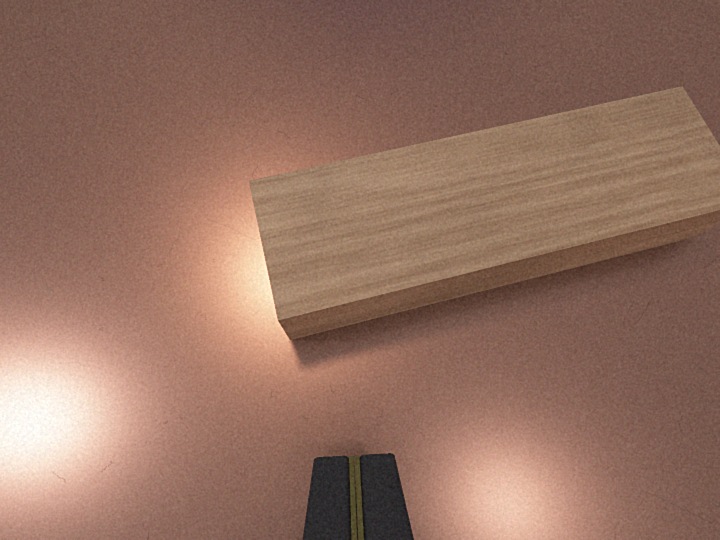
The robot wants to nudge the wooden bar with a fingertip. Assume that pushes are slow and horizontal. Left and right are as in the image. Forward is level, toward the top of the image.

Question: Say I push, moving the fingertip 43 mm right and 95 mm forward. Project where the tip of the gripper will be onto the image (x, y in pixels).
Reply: [484, 173]

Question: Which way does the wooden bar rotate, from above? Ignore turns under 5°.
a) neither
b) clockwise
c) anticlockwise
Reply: b

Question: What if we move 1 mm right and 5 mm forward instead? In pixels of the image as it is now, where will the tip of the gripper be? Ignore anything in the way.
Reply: [358, 466]

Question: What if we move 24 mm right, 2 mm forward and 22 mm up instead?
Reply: [463, 484]

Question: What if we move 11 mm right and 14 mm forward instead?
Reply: [397, 430]

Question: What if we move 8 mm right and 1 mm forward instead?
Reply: [384, 482]
